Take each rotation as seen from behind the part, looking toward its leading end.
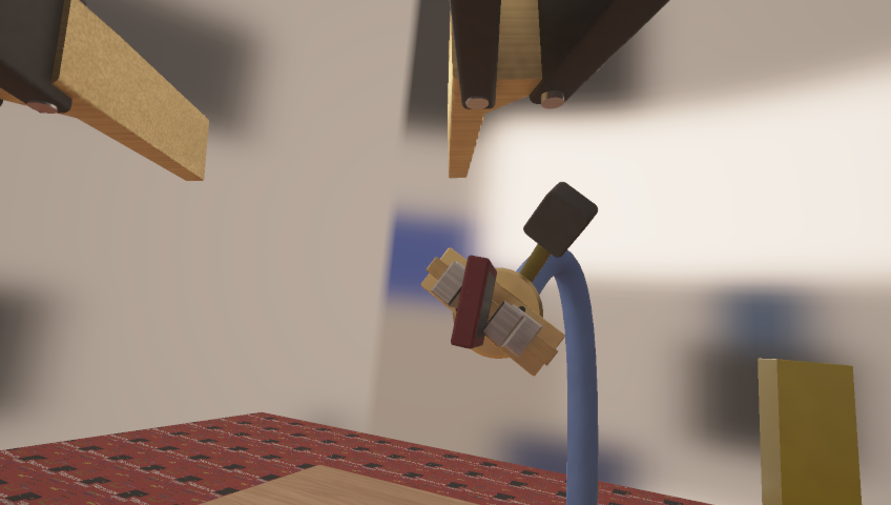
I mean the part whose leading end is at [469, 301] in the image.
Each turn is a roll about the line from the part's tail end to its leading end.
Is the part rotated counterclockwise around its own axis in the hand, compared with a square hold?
No

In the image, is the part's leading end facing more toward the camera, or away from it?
Toward
